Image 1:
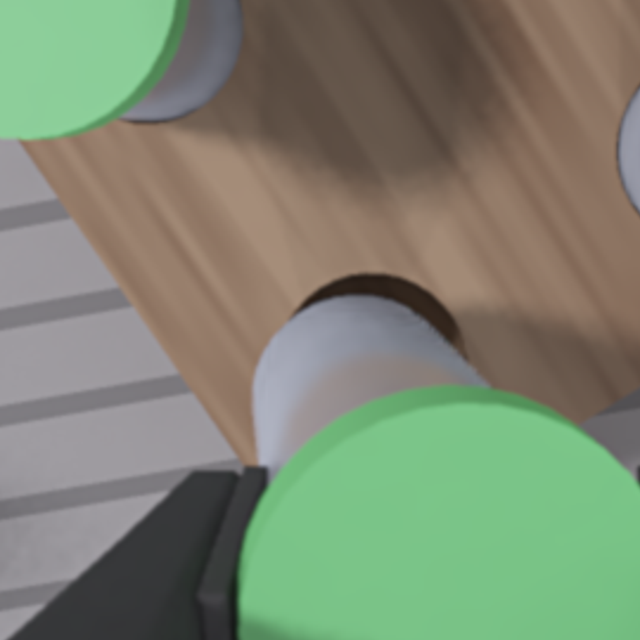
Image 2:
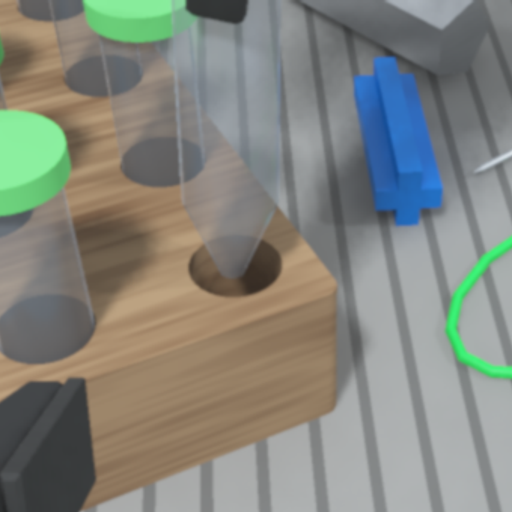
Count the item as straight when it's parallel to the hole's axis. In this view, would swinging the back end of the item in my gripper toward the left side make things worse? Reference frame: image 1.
No

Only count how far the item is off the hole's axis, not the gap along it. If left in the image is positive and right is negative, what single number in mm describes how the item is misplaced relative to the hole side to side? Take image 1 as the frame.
+4 mm

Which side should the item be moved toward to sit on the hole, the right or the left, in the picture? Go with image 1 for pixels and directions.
right

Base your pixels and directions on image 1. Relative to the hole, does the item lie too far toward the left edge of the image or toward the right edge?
It lies too far toward the left edge.
